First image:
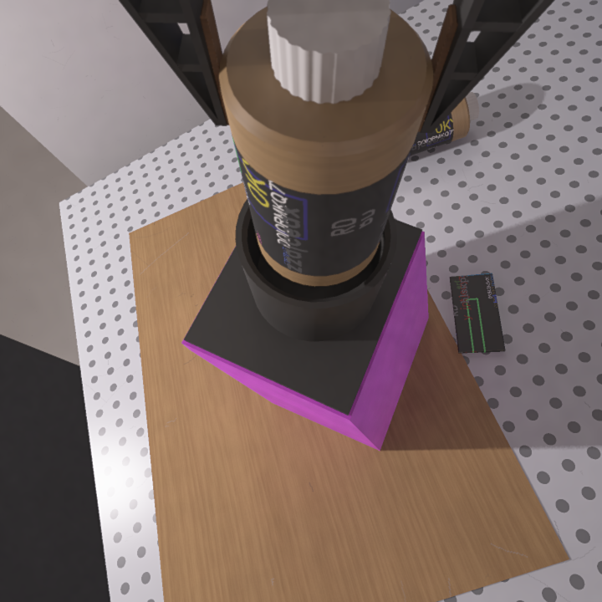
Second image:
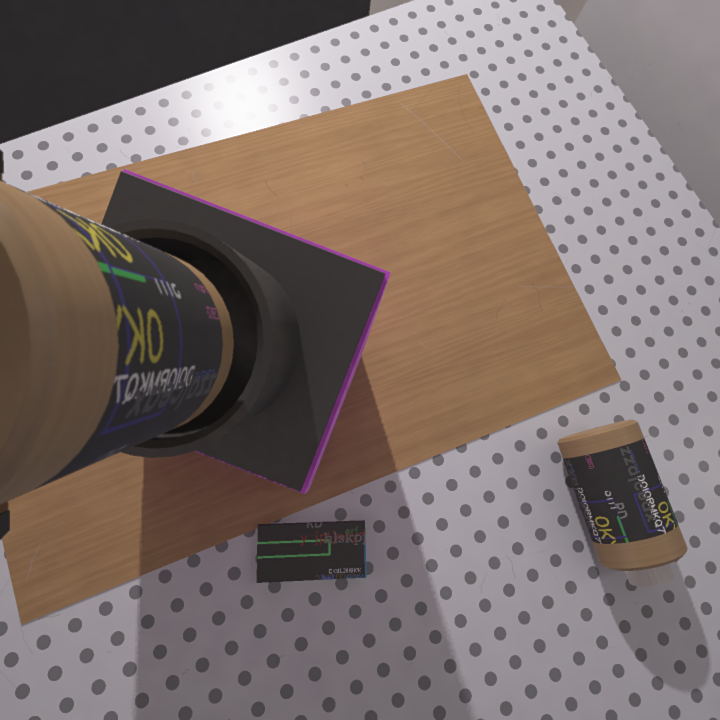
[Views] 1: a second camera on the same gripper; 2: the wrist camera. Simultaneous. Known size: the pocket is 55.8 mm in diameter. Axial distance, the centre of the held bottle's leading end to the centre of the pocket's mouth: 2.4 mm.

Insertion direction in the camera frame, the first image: [0.01, 0.34, 0.94]
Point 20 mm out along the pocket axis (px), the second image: (116, 338)
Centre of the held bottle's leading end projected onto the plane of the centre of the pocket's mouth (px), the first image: (318, 234)
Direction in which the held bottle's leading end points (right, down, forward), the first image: [0.01, 0.34, 0.94]
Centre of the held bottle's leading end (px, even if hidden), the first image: (318, 231)
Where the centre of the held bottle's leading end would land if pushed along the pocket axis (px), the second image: (149, 342)
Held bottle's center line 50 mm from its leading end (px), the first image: (322, 145)
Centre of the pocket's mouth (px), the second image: (153, 339)

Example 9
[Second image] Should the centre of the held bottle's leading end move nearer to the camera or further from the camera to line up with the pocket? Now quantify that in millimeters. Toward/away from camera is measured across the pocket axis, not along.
Nearer, 1.1 mm

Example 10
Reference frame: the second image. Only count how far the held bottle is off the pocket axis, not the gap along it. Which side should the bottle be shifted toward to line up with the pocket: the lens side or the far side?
the lens side
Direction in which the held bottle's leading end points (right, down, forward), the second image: [0.01, -0.02, 1.00]
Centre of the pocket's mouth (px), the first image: (315, 231)
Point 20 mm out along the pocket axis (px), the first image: (316, 204)
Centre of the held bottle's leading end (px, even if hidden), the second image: (145, 342)

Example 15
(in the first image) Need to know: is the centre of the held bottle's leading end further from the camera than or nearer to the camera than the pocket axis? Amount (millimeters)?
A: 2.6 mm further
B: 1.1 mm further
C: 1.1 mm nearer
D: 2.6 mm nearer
C

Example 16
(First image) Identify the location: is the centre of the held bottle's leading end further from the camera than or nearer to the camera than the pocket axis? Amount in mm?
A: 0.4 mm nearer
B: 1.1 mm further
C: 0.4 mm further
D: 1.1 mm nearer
D

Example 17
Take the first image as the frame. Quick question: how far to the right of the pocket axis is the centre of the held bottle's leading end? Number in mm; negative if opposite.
1.0

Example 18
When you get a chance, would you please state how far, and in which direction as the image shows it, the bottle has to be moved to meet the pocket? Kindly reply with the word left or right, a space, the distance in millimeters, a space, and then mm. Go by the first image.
left 1.0 mm
